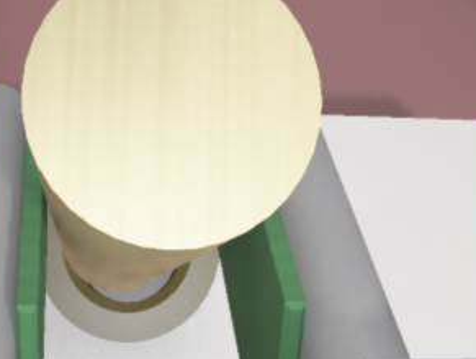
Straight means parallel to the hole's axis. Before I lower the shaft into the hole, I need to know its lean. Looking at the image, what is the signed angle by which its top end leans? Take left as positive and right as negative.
-2°
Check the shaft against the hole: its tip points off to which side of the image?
Left
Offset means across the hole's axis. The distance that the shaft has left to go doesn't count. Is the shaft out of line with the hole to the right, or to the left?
left
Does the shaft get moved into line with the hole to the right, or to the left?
right
